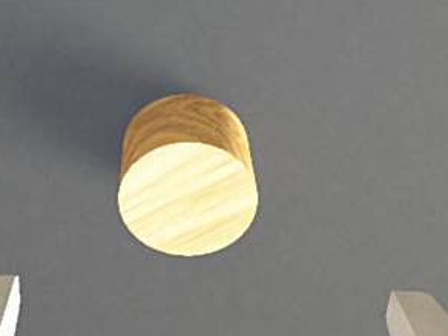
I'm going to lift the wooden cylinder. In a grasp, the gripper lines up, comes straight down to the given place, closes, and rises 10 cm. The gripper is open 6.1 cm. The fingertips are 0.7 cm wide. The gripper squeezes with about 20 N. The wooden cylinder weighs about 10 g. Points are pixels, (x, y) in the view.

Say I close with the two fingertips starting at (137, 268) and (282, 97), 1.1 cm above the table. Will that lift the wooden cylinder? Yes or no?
Yes
